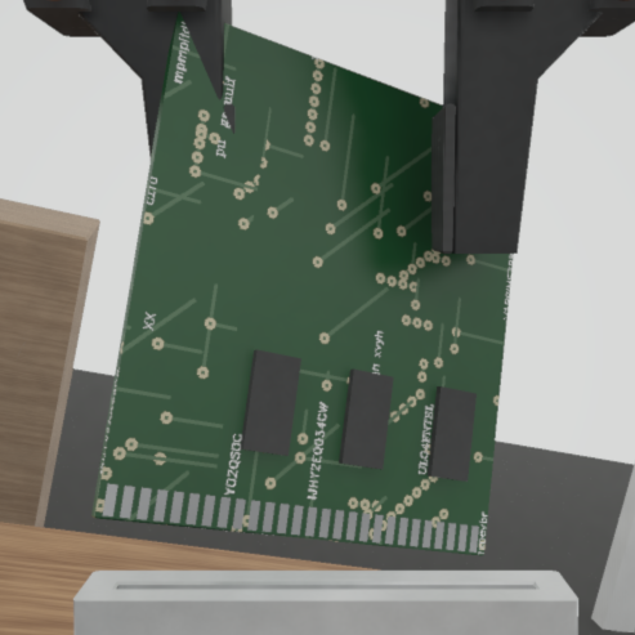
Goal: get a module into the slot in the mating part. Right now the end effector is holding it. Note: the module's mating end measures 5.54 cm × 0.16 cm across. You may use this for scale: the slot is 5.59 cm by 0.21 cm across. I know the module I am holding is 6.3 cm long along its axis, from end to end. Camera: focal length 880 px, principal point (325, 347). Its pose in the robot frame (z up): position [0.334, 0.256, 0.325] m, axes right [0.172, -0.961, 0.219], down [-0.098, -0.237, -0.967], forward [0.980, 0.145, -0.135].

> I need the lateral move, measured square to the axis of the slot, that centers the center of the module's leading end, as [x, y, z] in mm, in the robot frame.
[4.6, -1.5, 0.3]
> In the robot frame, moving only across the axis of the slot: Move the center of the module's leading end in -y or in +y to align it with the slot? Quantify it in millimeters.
1 mm -y
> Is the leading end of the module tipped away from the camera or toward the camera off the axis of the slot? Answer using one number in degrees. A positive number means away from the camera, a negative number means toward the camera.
-14
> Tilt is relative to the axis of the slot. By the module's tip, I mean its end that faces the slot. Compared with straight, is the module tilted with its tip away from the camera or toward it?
It's tilted with its tip toward the camera.
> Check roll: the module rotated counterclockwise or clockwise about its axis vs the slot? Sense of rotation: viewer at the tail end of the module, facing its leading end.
Counterclockwise
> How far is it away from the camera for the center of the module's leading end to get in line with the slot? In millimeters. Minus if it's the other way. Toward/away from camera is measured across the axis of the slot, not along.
4
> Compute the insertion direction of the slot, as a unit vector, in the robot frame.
[0.00, -0.22, -0.98]
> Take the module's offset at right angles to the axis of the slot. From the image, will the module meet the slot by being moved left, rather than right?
No
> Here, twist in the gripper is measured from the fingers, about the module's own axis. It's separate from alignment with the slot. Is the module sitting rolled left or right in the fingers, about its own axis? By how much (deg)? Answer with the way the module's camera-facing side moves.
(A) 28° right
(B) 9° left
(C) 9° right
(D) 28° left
A
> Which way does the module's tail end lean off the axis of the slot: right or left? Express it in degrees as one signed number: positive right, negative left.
7
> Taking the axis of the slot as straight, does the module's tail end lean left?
No
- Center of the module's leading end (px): (308, 538)
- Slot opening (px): (325, 585)
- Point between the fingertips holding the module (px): (338, 251)
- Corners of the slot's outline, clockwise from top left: (120, 582), (530, 582), (534, 588), (117, 588)
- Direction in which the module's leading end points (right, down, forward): [-0.13, 0.98, -0.15]
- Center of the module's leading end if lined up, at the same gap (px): (325, 528)
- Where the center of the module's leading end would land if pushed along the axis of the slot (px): (308, 597)
